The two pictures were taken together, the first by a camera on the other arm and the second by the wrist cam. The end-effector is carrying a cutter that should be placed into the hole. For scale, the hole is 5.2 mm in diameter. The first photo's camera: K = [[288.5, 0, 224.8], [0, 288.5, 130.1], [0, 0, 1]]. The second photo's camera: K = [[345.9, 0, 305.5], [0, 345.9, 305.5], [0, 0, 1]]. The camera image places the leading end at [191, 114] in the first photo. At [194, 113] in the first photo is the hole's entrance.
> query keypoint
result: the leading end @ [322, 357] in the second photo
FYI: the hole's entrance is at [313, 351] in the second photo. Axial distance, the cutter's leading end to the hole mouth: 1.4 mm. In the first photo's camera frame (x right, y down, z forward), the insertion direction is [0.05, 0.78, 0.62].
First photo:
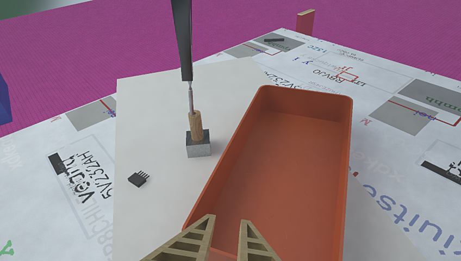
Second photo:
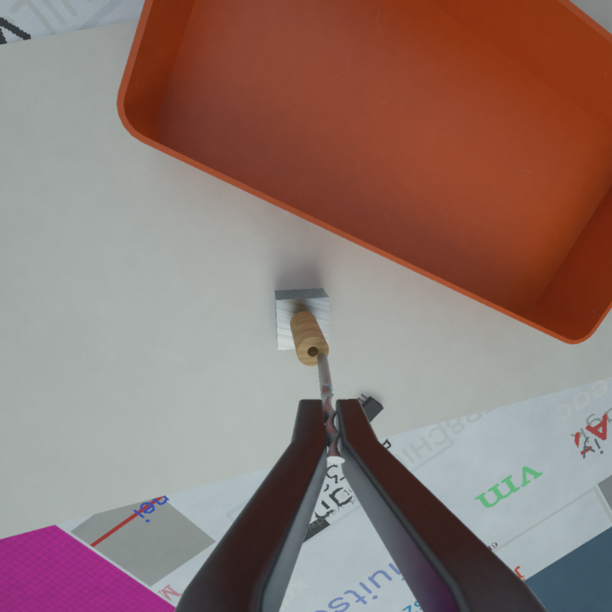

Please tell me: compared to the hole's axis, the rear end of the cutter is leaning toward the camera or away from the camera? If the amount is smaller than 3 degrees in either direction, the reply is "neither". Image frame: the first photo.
Away

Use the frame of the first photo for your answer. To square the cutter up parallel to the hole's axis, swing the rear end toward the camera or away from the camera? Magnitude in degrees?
7 degrees toward

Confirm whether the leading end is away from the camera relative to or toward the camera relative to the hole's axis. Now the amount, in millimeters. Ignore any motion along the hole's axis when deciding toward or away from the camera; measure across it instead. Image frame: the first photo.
3.8 mm toward

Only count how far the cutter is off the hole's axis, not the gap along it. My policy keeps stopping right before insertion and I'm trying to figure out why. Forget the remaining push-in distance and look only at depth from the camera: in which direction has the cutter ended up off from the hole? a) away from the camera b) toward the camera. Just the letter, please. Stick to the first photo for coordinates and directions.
b

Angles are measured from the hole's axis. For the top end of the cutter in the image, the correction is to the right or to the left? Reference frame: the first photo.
left

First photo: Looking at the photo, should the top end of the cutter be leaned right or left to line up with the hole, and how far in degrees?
Left, 4°
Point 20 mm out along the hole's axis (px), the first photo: [192, 98]
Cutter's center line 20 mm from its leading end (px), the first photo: [190, 98]
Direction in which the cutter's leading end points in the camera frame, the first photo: [0.00, 0.85, 0.52]
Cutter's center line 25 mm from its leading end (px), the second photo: [325, 382]
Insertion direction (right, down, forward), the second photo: [-0.13, -0.30, 0.95]
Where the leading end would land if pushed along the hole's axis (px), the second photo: [321, 356]
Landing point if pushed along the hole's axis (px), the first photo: [192, 115]

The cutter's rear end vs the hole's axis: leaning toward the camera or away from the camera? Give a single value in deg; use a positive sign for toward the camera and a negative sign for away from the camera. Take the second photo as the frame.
6

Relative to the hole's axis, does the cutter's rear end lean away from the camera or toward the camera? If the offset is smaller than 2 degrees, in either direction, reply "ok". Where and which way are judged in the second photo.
Toward

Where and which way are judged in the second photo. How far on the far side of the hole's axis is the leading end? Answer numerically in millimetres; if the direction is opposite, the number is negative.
3.6

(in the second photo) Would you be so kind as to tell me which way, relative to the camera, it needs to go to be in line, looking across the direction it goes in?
Toward the camera
